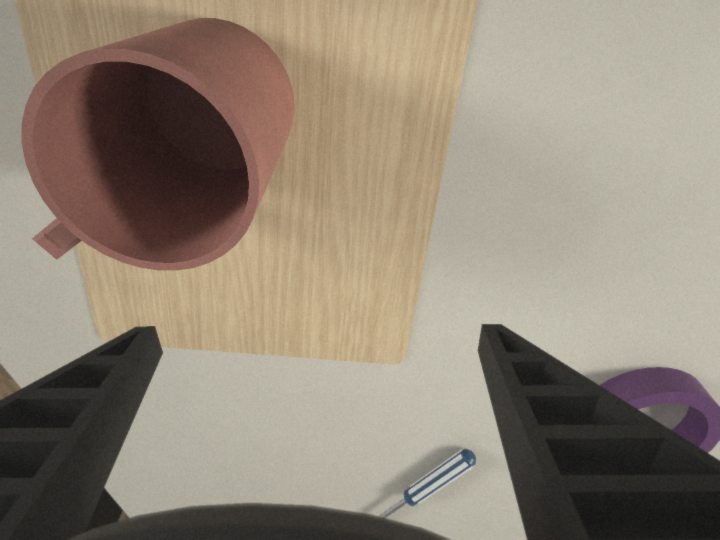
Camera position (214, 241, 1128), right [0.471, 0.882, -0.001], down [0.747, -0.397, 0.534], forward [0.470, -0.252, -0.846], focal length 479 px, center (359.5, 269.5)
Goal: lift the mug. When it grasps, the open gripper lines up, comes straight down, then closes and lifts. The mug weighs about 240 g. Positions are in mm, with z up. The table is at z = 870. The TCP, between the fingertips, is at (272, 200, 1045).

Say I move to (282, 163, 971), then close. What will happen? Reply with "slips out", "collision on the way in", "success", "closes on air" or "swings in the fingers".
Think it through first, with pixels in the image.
Open fingertips: (171, 266) and (357, 264)
Their height above the table: 101 mm
Way in: a finger hits the mug at (167, 261).
Answer: collision on the way in

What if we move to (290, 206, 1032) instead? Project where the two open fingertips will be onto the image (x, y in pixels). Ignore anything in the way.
(241, 345) and (517, 343)

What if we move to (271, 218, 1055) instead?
(209, 335) and (578, 332)

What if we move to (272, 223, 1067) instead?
(215, 374) and (629, 371)
